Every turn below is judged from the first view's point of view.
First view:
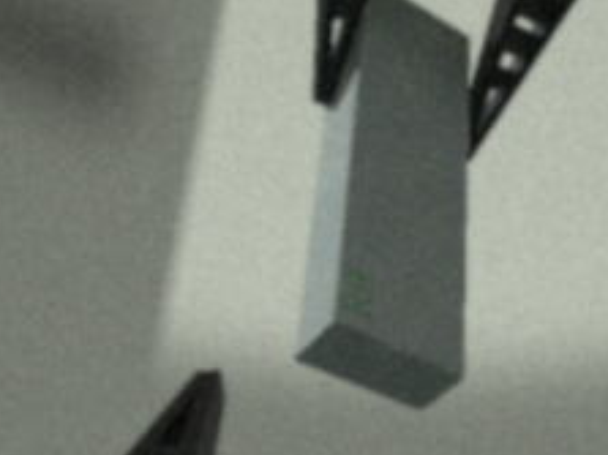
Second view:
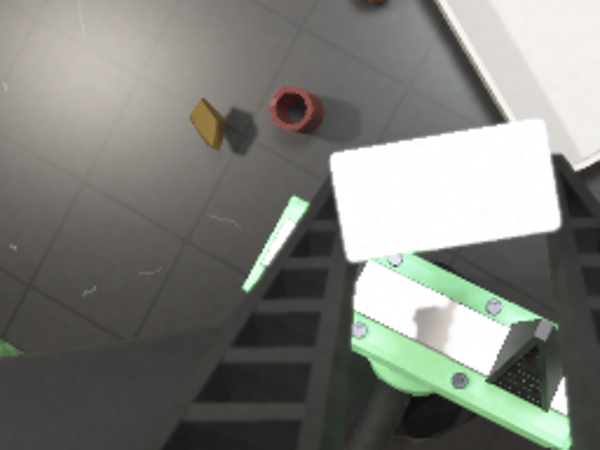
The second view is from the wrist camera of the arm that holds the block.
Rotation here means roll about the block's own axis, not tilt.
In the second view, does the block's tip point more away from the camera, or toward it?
away
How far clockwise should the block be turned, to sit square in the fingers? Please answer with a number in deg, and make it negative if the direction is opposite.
-9
